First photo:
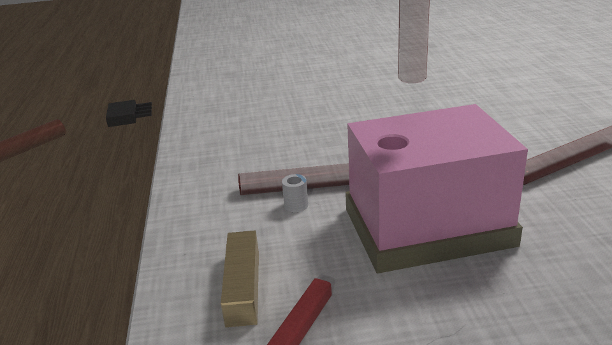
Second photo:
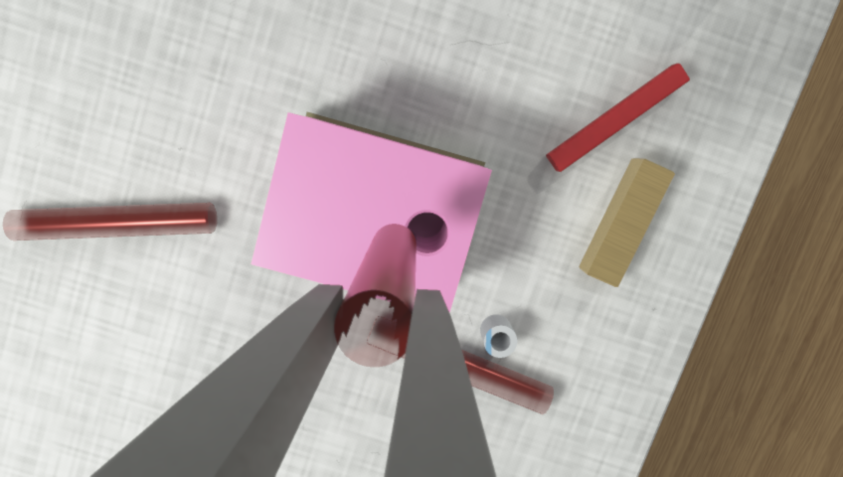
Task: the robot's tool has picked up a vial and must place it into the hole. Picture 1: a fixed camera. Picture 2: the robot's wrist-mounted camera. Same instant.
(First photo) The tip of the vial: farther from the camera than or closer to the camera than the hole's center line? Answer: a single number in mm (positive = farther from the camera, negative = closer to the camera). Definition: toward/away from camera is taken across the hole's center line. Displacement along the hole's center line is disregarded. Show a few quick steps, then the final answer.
Tip at (412, 78), hole at (392, 141)
Gap along the axis ≈ 34.4 mm
Pushed straight in, it lands at (410, 136)
Its miss has a component of 5.0 px farther from the camera
Scale that way ≈ 0.84 px/mm
Offset = 5.0 / 0.84 = 6.0 mm
Final answer: 6.0

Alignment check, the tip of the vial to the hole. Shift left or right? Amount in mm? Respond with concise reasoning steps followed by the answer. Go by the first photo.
Tip at (412, 78), hole at (392, 141)
Gap along the axis ≈ 34.4 mm
Pushed straight in, it lands at (410, 136)
Its miss has a component of 18.1 px right
Scale that way ≈ 1.83 px/mm
Offset = 18.1 / 1.83 = 9.9 mm
Final answer: 9.9 mm left
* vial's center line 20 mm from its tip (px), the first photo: (413, 41)
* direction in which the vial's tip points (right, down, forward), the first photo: [0.07, 0.86, 0.51]
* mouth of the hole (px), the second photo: (427, 233)
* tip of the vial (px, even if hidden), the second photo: (394, 245)
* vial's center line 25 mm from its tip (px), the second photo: (391, 258)
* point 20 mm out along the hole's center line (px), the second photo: (428, 241)
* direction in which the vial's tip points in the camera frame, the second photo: [-0.01, -0.15, 0.99]
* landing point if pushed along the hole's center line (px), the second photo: (397, 230)
